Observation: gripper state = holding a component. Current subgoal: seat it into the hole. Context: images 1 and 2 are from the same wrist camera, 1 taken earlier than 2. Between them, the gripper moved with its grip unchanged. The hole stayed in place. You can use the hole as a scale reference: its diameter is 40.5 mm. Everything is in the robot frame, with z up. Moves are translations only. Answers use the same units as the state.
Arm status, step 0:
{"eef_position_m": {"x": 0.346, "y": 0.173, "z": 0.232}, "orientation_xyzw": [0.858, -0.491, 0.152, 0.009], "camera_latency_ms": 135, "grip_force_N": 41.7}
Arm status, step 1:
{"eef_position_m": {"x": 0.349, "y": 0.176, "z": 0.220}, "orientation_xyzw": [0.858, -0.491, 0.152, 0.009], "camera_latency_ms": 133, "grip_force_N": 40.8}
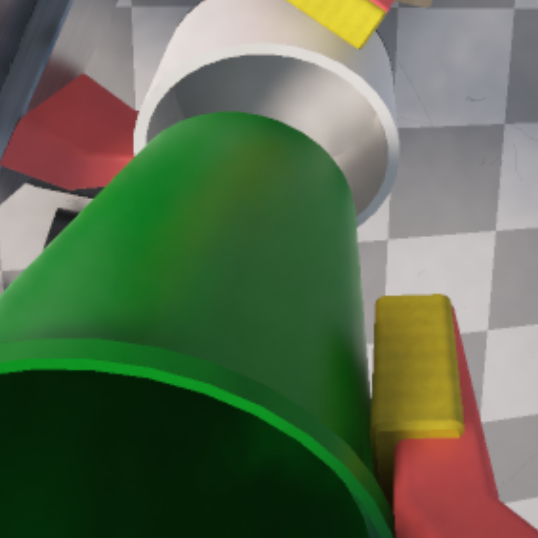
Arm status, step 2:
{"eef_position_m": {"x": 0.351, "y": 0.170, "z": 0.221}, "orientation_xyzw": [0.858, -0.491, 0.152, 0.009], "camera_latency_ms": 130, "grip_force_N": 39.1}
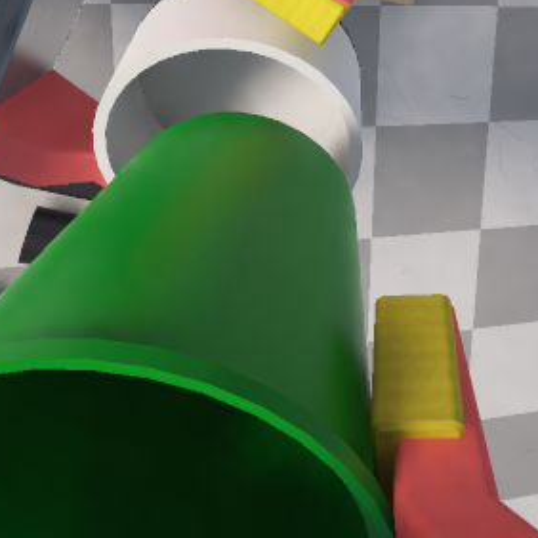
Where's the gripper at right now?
{"x": 0.351, "y": 0.170, "z": 0.221}
